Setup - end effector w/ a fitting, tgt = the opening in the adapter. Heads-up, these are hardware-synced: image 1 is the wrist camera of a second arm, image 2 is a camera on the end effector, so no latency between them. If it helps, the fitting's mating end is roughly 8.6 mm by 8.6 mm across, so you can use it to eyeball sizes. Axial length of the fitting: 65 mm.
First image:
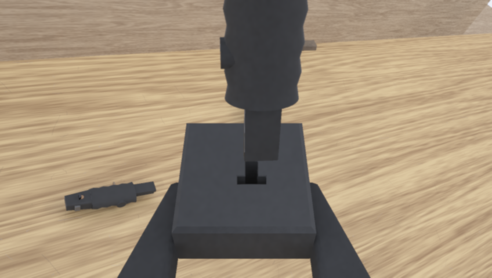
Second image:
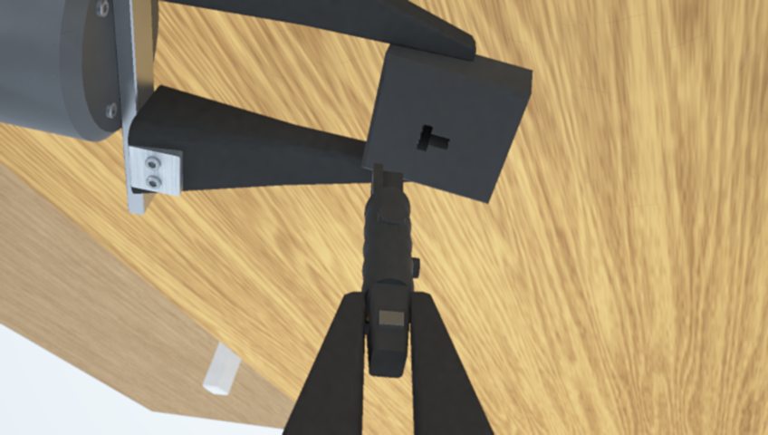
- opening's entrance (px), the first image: x=251, y=172
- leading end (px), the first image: x=259, y=151
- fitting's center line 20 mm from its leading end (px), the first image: x=262, y=83
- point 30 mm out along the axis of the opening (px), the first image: x=252, y=104
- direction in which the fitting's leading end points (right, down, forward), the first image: [-0.01, 0.81, 0.59]
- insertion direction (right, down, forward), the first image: [0.00, 0.66, 0.75]
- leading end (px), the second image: x=387, y=175
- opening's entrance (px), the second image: x=433, y=140
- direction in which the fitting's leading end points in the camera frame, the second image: [0.00, -0.65, 0.76]
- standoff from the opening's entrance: 23 mm
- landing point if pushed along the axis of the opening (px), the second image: x=401, y=136
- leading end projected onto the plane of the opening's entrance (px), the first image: x=257, y=198

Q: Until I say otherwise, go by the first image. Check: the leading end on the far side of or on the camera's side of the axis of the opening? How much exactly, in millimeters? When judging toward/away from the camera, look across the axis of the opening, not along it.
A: 10 mm to the camera's side

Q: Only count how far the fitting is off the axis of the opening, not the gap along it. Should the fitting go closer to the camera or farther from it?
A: Farther

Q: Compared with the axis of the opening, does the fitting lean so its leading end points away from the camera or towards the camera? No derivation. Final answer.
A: towards

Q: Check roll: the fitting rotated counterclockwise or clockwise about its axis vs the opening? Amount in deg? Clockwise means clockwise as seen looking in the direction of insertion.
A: 4° counterclockwise

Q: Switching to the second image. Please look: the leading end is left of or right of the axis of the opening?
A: left
